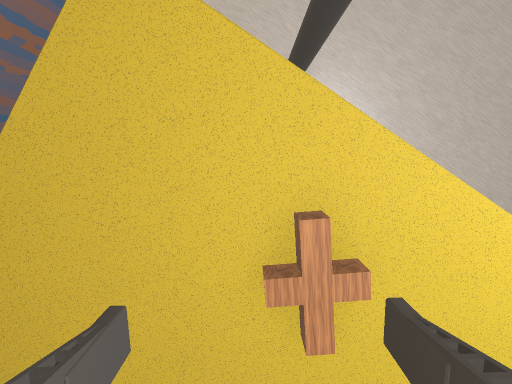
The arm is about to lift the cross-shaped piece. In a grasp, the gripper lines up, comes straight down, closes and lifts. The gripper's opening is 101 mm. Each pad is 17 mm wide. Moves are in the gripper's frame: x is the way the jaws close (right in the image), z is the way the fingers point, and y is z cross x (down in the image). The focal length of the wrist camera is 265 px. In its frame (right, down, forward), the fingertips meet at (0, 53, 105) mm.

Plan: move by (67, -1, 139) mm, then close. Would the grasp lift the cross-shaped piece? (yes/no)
yes
